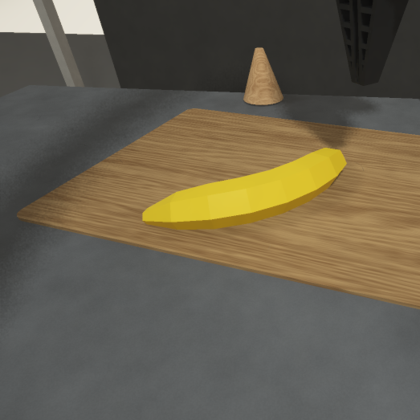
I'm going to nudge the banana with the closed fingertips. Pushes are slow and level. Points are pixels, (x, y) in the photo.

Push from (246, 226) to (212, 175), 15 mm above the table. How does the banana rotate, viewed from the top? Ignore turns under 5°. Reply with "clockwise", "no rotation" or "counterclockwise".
clockwise
